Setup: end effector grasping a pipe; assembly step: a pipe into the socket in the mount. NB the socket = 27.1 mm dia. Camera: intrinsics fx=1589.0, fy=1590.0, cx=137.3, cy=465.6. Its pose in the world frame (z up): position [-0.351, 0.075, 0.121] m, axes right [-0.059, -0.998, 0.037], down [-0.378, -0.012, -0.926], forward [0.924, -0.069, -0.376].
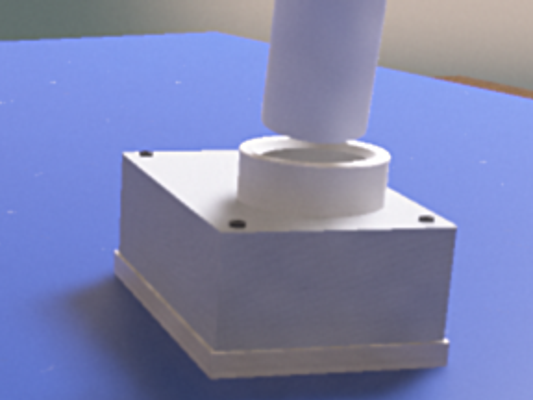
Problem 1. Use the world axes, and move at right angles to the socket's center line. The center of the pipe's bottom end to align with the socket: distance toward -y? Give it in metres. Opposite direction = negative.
0.0008

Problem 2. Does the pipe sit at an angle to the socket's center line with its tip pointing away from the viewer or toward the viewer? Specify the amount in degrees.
away, 11 deg

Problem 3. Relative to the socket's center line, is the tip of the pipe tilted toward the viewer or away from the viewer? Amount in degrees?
away, 11 deg

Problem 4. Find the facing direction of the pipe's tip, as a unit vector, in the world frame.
[0.19, 0.02, -0.98]

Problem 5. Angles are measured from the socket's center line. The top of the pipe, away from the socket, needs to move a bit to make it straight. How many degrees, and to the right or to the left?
3° to the left

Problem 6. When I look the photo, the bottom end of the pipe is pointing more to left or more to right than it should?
left

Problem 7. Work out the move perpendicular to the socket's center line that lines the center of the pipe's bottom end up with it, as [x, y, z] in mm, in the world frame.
[0.6, -0.8, 0.0]

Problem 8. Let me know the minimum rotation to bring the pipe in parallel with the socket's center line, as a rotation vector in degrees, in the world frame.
[-1, 11, 0]

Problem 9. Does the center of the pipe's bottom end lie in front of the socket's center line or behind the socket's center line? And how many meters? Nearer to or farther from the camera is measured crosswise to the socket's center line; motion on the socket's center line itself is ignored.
Hard to tell from this view: probably between 0.0040 m in front and 0.0070 m behind. I'd look again from closer, or from another side.
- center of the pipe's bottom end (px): [313, 123]
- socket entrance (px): [314, 150]
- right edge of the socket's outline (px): [369, 153]
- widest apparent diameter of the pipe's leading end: 107 px
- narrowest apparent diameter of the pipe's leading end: 38 px
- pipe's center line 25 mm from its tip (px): [327, 22]
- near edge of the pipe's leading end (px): [311, 142]
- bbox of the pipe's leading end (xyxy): [260, 103, 366, 143]
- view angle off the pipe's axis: 70 deg
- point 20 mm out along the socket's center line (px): [320, 67]
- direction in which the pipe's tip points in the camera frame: [-0.07, 0.83, 0.55]
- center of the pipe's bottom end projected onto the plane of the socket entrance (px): [311, 150]
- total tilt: 11 deg
